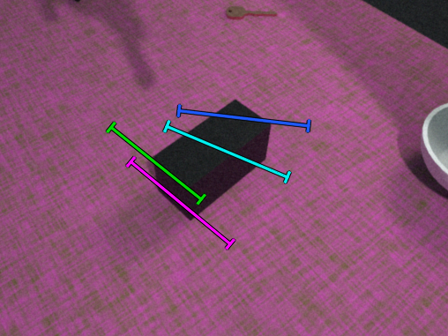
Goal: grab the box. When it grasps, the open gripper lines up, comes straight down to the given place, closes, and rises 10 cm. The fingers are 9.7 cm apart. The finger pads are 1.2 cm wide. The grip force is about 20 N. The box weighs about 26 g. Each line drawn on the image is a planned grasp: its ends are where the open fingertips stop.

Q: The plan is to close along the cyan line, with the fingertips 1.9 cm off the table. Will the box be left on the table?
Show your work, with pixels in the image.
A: Open fingertips: (166, 126) and (287, 177)
Way in: clear.
The fingers overlap it by 2.0 cm from their tips.
Width at the pads: 3.6 cm
Once gripped, the pads press on it about 15° from head-on.
Weight: about 26 g
Center of mass: (213, 158), 1.0 cm horizontally from the middle of where it's gripped
The pads can hold that.
Answer: No
